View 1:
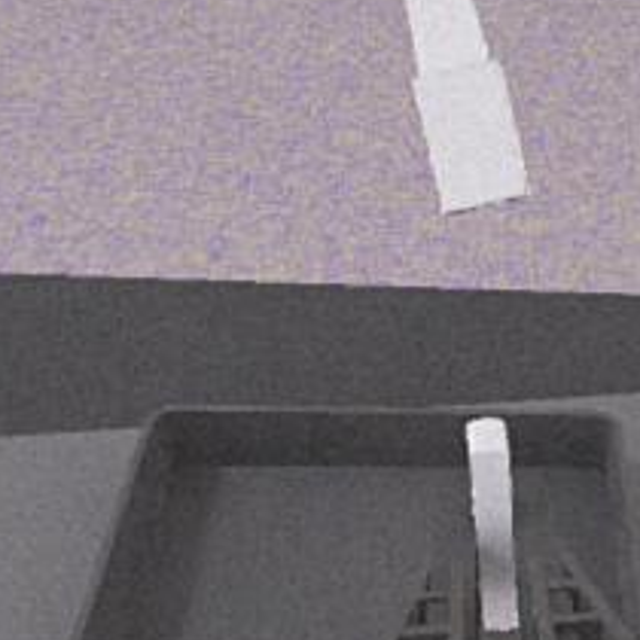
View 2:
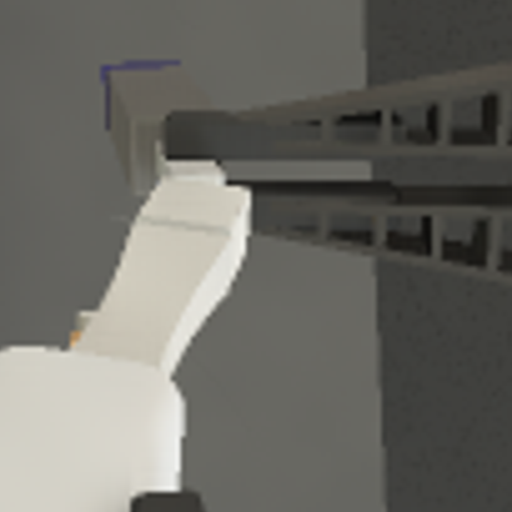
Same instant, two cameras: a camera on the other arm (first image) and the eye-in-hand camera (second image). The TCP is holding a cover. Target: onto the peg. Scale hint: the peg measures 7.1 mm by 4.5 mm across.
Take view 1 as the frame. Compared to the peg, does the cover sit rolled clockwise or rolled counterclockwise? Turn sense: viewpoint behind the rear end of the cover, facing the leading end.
clockwise

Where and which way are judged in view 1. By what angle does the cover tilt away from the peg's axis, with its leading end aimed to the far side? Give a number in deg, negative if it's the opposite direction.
-18

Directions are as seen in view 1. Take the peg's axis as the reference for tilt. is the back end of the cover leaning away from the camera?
yes

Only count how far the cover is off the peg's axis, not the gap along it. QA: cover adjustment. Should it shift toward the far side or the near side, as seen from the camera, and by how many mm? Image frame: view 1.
Near side, 2.4 mm

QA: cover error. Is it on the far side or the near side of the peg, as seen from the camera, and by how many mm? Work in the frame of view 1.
Far side, 2.4 mm

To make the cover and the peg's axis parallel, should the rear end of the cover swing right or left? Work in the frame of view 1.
right

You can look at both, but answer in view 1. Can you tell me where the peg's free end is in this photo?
(486, 428)

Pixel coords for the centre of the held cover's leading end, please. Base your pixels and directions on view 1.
(489, 205)

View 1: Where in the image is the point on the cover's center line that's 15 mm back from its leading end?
(455, 60)

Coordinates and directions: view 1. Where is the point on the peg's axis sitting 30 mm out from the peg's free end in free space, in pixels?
(469, 178)

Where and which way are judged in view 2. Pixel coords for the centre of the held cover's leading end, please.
(203, 215)

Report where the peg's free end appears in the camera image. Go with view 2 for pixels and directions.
(199, 191)

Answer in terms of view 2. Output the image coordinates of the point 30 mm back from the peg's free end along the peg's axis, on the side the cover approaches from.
(226, 237)

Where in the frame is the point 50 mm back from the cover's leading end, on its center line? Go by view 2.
(102, 401)

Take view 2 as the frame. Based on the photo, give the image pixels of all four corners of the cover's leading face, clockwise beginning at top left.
(160, 175), (251, 187), (245, 254), (156, 242)

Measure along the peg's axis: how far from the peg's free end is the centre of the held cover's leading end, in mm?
26.4 mm

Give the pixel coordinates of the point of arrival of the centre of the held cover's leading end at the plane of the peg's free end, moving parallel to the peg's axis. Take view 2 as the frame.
(182, 177)

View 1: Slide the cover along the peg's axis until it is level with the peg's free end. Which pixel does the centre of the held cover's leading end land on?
(502, 418)

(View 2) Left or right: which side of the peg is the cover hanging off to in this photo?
left

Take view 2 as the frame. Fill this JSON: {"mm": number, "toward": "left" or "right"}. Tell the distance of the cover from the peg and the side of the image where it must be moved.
{"mm": 2.4, "toward": "right"}

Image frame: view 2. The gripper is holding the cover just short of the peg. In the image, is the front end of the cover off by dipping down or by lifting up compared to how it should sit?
up

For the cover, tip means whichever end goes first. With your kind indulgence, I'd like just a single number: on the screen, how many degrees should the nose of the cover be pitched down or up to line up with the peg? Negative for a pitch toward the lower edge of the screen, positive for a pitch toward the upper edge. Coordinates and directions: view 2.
-10°
